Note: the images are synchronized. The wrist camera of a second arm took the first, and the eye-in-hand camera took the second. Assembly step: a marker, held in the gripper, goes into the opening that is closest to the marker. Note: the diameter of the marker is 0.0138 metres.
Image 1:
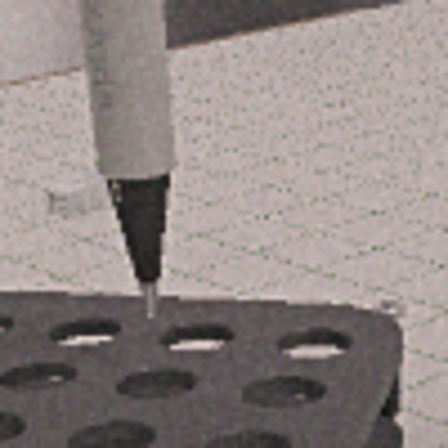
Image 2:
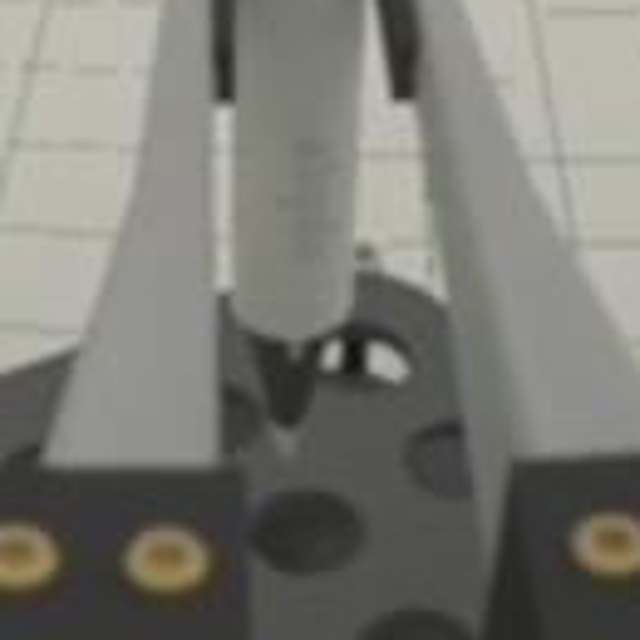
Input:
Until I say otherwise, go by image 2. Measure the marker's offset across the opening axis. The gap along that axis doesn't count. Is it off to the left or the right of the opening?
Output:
left
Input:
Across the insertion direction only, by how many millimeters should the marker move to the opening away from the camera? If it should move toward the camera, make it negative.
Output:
-2 mm
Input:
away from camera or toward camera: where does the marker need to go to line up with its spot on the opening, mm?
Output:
toward camera, 2 mm
